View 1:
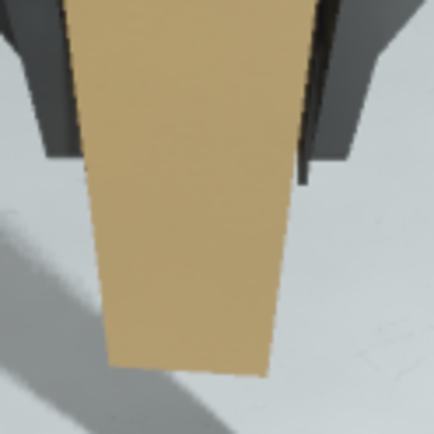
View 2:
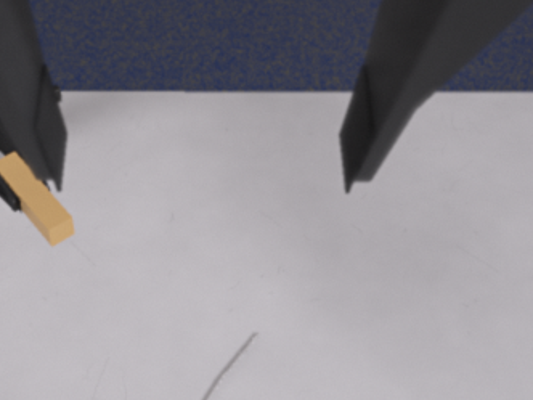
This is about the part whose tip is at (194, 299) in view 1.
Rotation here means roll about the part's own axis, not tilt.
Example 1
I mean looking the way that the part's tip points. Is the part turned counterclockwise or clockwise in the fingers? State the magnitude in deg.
4° clockwise
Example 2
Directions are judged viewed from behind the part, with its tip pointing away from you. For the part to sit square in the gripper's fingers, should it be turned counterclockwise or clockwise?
Counterclockwise
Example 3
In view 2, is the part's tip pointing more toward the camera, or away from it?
Toward
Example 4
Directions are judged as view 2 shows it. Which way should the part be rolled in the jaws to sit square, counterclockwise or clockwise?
Clockwise
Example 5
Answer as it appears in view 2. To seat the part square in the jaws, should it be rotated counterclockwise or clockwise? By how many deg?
4° clockwise
